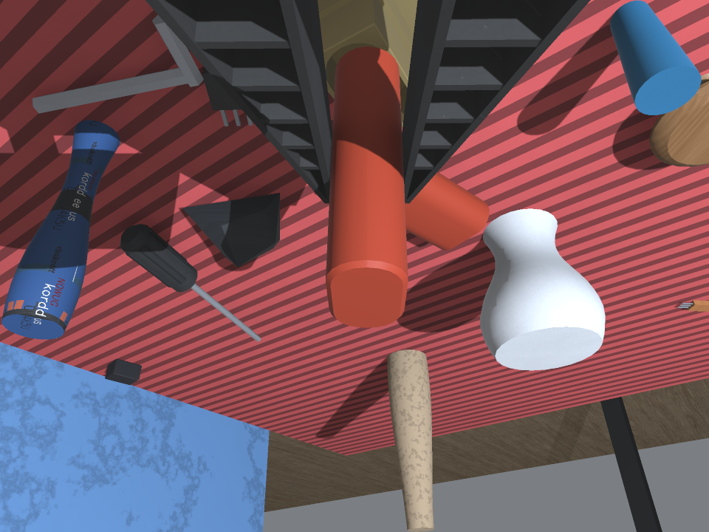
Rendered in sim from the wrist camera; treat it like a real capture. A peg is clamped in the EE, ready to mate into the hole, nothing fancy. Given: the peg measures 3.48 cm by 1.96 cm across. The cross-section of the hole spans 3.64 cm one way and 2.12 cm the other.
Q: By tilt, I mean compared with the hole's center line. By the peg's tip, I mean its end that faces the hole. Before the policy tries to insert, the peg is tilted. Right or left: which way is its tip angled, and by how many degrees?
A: Right, 2 degrees
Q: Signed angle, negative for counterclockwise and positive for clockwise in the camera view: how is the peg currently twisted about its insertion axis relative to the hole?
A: 29°
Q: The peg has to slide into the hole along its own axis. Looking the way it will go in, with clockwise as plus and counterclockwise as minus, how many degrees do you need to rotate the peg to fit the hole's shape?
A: -29°
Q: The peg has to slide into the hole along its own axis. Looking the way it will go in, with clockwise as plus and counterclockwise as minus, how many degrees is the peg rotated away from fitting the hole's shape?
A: +29°
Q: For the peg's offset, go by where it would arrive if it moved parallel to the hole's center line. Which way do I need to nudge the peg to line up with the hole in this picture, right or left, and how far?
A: Right, 1 mm
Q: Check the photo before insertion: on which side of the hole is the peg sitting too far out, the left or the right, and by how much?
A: The left, 1 mm
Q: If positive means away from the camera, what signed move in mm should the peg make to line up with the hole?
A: +2 mm
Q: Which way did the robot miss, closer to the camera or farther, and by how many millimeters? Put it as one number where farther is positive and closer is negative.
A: -2 mm
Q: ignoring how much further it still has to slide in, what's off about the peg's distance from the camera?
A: it's too close
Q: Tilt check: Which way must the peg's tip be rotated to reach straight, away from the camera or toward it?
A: The tip must be rotated 2° away from the camera.
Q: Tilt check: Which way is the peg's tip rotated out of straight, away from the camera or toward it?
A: The tip is rotated 2° toward the camera.
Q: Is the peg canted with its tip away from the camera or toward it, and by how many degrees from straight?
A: Tip toward the camera, 2°
